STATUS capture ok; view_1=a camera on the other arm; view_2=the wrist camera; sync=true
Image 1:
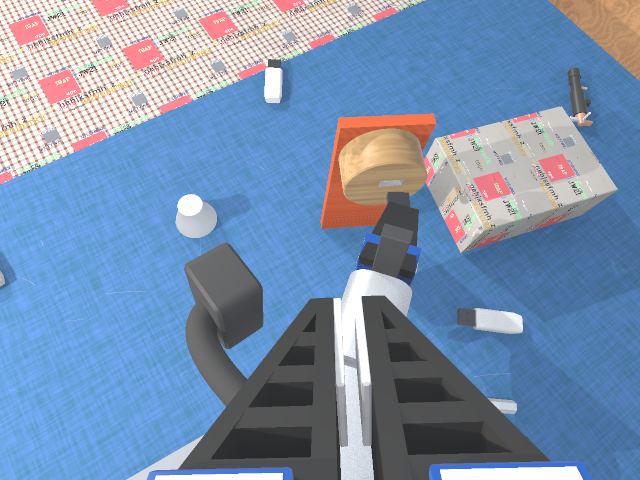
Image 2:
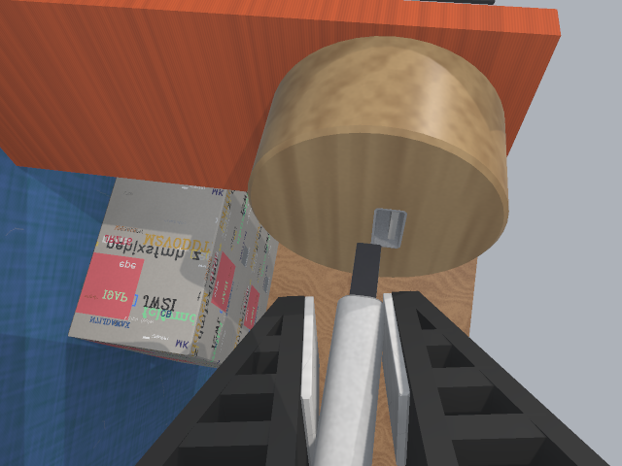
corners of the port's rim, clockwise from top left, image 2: (376, 209), (405, 212), (398, 247), (372, 244)
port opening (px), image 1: (390, 183)
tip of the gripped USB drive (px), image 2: (368, 261)
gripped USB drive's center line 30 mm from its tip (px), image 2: (348, 419)
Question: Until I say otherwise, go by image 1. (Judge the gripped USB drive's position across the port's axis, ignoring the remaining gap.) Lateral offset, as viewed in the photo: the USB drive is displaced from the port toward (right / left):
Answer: Right
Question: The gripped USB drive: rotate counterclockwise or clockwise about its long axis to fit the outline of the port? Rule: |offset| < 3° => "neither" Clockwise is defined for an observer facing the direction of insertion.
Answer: neither
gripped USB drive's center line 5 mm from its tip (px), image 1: (398, 201)
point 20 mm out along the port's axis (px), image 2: (377, 328)
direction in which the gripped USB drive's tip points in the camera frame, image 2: [0.17, -0.78, 0.60]
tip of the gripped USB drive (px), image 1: (397, 193)
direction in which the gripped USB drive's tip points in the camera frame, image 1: [0.00, -0.92, 0.39]
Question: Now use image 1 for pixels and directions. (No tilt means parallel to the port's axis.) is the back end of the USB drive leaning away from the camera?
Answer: no
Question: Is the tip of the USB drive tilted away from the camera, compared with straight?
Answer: Yes
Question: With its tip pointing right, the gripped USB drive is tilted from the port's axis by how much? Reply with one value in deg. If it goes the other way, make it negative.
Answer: 6
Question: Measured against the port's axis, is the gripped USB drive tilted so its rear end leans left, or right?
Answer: left
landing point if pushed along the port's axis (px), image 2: (371, 237)
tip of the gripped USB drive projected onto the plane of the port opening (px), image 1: (395, 185)
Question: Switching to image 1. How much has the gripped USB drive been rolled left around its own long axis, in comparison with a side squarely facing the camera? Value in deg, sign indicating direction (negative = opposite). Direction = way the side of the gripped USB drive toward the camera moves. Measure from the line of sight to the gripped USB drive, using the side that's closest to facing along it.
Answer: -15
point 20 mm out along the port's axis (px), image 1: (397, 215)
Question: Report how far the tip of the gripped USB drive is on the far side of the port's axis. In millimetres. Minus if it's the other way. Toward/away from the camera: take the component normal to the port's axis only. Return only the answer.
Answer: 4
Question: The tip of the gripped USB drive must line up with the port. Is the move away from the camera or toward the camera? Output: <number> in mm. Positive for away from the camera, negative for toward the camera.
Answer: -4
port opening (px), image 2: (388, 229)
